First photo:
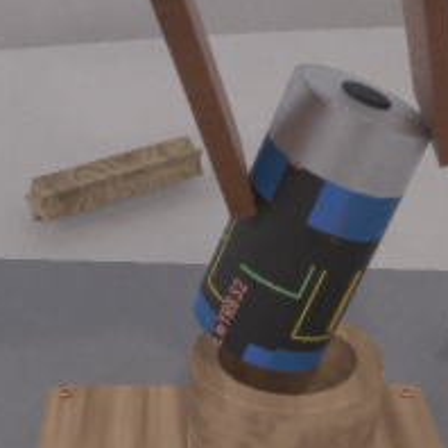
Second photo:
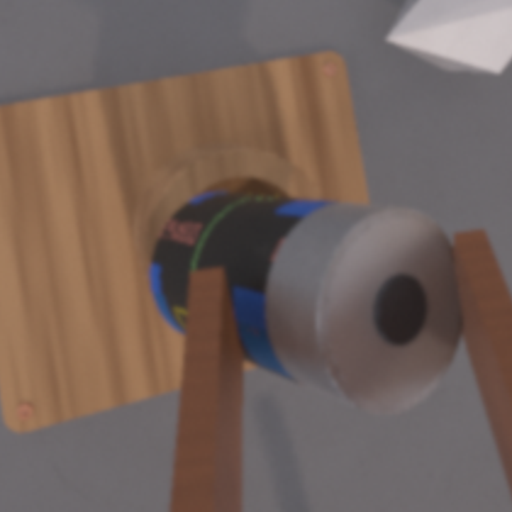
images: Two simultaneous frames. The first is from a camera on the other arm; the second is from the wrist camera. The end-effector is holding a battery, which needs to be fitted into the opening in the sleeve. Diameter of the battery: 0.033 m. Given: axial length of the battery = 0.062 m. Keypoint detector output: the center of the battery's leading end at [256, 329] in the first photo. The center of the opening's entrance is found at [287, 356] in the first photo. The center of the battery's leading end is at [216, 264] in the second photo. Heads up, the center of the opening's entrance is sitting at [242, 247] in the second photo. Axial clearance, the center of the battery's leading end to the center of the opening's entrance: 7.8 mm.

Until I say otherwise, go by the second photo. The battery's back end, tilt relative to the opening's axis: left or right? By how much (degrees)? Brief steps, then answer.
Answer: Leading end at [216, 264]
50 mm back along its center line: [356, 298]
If it were straight, that would be at [265, 323]
The difference has a component of 95.9 px right
At about 5.6 px/mm, that's 95.9 / 5.6 = 17.1 mm
Its back end leans asin(17.1 / 50) = 20° that way, so its leading end points left
Answer: 20° right

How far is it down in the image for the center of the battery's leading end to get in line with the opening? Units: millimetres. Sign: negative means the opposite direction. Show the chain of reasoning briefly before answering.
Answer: Leading end at [216, 264], opening at [242, 247]
Gap along the axis ≈ 7.8 mm
Pushed straight in, it lands at [211, 258]
Its miss has a component of 9.7 px down in the image
Scale that way ≈ 4.26 px/mm
Offset = 9.7 / 4.26 = 2.3 mm
Answer: -2.3

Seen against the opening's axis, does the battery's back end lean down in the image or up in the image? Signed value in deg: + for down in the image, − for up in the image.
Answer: -3

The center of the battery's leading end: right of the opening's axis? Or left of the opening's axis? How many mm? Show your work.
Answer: Leading end at [216, 264], opening at [242, 247]
Gap along the axis ≈ 7.8 mm
Pushed straight in, it lands at [211, 258]
Its miss has a component of 31.1 px left
Scale that way ≈ 4.15 px/mm
Offset = 31.1 / 4.15 = 7.5 mm
Answer: 7.5 mm left
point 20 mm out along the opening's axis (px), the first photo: [292, 281]
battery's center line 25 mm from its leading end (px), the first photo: [299, 239]
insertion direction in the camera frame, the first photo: [0.01, 0.89, 0.45]
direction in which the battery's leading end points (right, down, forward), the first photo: [-0.33, 0.83, 0.45]
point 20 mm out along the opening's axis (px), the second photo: [260, 263]
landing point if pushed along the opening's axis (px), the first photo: [255, 358]
